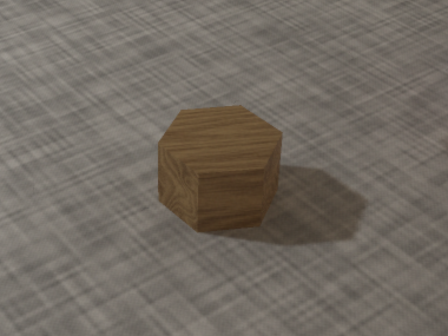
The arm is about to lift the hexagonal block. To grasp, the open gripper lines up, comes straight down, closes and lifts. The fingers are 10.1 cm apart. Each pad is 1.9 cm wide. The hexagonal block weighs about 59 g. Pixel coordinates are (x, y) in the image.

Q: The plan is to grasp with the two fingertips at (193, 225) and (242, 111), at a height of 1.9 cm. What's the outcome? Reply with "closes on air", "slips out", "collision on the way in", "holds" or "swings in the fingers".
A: holds
